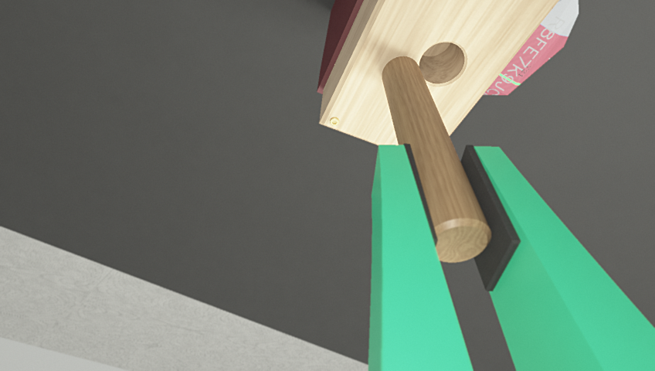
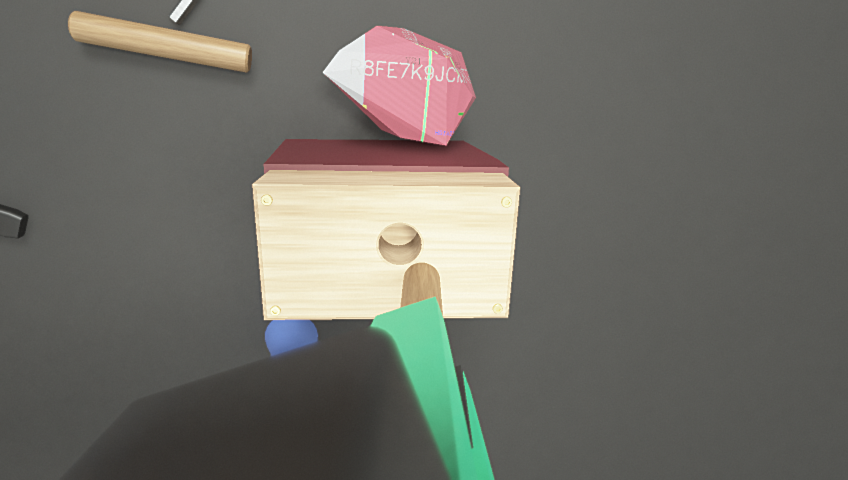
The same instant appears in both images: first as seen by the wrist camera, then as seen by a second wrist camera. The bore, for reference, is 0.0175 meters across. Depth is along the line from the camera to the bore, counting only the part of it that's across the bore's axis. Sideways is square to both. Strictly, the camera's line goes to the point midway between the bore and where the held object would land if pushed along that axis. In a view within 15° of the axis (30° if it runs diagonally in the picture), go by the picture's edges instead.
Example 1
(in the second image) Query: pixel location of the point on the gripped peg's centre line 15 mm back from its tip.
[421, 293]

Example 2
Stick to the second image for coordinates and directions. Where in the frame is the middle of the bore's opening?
[400, 245]

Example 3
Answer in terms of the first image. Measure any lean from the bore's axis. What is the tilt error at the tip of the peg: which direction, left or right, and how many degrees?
Left, 4°

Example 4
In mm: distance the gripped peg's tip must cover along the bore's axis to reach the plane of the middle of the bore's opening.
2 mm

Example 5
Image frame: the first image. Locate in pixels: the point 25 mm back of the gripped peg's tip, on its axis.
[410, 105]

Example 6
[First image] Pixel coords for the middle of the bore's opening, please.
[441, 64]

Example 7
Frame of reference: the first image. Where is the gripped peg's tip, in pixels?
[400, 73]

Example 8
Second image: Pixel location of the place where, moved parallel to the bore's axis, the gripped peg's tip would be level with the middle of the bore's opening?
[421, 276]

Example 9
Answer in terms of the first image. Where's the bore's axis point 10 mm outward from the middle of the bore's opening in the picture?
[446, 77]

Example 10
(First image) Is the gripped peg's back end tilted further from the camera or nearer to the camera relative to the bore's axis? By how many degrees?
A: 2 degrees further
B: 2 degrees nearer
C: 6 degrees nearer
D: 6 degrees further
B

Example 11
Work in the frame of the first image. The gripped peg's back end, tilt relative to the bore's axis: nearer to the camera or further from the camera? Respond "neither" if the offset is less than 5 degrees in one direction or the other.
neither

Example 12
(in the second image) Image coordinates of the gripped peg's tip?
[421, 278]

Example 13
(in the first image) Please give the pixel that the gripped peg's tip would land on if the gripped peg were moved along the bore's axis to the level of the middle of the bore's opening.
[399, 71]

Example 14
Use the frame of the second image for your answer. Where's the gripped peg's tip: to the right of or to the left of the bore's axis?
Right
